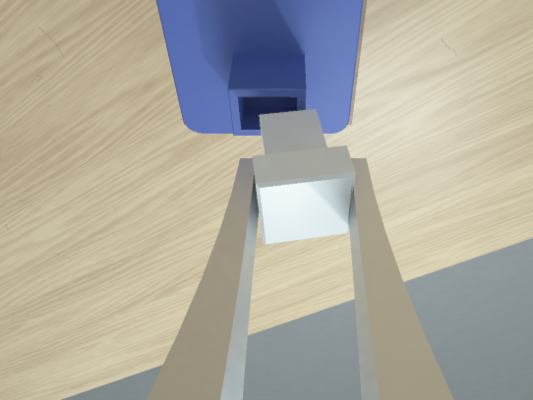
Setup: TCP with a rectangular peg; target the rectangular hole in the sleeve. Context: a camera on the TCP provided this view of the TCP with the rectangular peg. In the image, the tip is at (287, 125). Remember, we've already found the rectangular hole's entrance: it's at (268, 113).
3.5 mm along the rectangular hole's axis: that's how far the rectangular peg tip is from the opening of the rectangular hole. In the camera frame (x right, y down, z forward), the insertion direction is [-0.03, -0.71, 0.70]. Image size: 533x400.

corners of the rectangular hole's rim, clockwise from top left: (237, 96), (297, 97), (296, 129), (241, 129)
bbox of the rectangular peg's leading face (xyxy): [262, 110, 312, 140]
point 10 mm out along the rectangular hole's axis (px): (267, 131)
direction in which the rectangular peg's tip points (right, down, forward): [-0.17, -0.71, 0.68]
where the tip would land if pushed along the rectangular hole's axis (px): (288, 119)
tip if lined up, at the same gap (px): (267, 119)
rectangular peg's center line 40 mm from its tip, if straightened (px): (287, 208)

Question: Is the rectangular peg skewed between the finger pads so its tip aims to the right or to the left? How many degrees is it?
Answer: left, 10 deg

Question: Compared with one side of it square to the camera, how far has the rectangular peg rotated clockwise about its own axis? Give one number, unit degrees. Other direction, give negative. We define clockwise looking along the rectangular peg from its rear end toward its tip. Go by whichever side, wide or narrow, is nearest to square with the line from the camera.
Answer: 8

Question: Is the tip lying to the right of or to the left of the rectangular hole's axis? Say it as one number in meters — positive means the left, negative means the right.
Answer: -0.0073

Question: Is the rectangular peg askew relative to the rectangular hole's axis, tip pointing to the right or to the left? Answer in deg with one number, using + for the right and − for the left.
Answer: -8

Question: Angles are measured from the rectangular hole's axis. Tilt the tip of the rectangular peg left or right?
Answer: Right

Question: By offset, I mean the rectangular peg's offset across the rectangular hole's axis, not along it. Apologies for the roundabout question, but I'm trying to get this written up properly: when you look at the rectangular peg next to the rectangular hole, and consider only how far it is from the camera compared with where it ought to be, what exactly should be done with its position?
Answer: Move it closer to the camera

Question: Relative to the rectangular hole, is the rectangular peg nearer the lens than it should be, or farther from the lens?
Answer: Farther
